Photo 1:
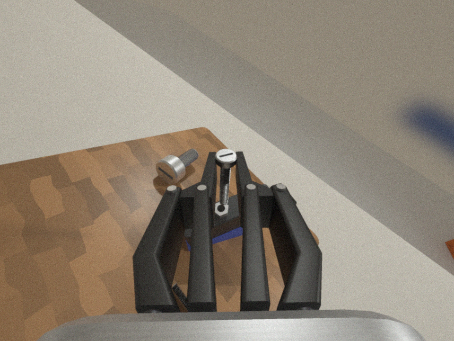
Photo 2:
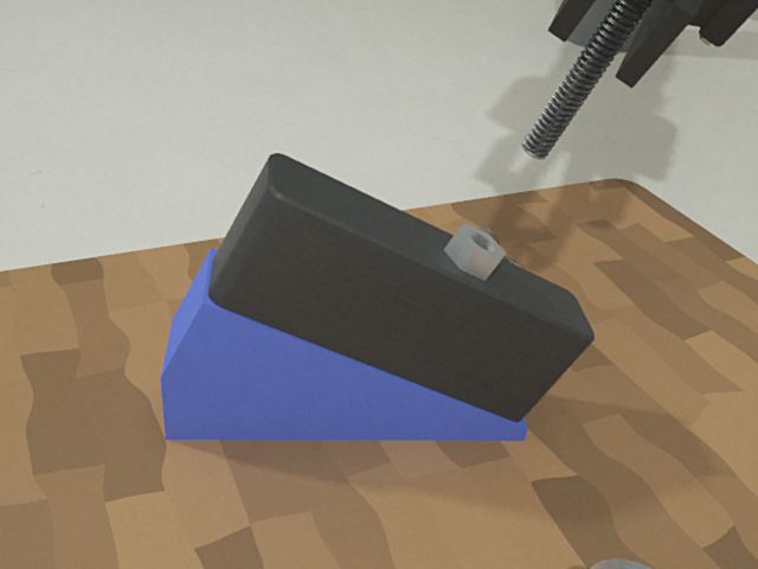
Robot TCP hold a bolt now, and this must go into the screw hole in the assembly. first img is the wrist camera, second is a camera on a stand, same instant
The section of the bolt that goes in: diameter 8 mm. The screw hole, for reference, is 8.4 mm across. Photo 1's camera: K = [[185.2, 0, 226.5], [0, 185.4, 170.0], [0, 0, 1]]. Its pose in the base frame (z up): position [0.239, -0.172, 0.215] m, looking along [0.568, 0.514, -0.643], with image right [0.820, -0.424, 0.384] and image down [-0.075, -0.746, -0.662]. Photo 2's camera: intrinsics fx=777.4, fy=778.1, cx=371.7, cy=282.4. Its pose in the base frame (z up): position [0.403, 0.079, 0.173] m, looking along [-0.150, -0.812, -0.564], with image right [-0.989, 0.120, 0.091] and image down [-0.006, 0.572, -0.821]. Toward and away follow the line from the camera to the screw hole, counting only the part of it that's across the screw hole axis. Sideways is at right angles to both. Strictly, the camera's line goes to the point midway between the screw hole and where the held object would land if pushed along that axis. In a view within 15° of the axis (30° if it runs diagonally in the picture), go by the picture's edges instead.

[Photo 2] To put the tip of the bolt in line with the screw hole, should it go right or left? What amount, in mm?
Right, 3.7 mm
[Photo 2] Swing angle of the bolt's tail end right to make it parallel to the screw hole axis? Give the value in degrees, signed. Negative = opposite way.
2
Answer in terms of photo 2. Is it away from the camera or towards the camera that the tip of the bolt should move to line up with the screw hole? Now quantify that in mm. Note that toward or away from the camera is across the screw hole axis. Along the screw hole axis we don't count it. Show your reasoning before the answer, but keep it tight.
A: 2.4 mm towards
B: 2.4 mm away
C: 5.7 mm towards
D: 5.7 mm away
Photo 2: tip at x=533, y=151, screw hole at x=482, y=241
Photo 1: tip at x=223, y=201, screw hole at x=221, y=208
Let g be the gap along the axis, d the offset away from photo 2's camera, and s the offset to the right in photo 2
s ≈ -3.7 mm
In photo 2 it looks 27.6 mm out along the axis: 0.94 g + 0.35 d = 27.6
In photo 1 it looks 5.4 mm out along the axis: 0.41 g - 0.9 d + 0.16 s = 5.4
Solving: g = 27.2 mm, d = 5.7 mm
Answer: C
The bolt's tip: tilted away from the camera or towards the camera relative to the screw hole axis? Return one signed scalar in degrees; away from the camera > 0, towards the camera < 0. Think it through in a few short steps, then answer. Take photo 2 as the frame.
If it were straight, the bolt would be seen about 77° from end-on
It's seen about 67° from end-on
Its tail end leans 77 - 67 = 10° towards the camera, so its tip points away from the camera
Answer: 10
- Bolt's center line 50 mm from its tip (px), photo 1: x=225, y=160
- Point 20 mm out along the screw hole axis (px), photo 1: x=220, y=199
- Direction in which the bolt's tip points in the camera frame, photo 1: [-0.05, 0.71, 0.70]
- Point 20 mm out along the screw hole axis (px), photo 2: x=524, y=185
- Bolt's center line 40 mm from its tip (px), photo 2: x=622, y=18
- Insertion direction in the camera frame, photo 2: [-0.50, 0.73, 0.46]
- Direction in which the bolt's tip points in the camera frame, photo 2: [-0.41, 0.68, 0.61]
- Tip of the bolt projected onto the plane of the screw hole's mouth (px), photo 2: x=476, y=228
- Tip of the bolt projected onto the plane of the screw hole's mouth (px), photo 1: x=224, y=213
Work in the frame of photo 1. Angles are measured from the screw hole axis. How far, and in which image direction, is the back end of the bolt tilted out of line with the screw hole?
4° to the right
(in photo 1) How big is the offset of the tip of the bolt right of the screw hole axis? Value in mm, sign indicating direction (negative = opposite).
2.8
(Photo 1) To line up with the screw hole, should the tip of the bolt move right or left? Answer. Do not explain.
Left
